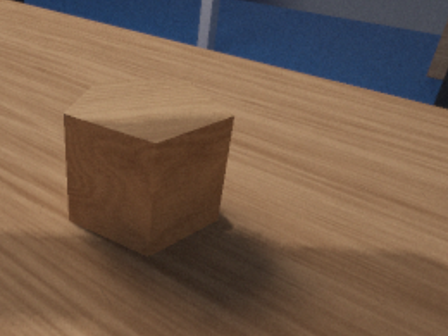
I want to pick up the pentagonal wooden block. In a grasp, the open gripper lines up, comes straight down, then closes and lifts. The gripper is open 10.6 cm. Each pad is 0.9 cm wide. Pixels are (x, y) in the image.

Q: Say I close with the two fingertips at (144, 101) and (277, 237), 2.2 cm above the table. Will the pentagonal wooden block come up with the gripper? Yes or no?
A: Yes
